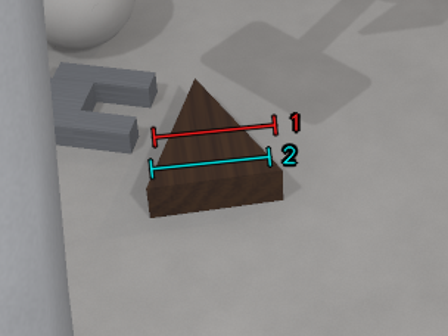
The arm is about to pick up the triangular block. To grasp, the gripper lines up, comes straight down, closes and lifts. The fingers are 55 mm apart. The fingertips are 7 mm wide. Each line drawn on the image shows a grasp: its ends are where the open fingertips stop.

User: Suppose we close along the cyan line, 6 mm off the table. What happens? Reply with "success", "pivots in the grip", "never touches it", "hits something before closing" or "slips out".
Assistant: success
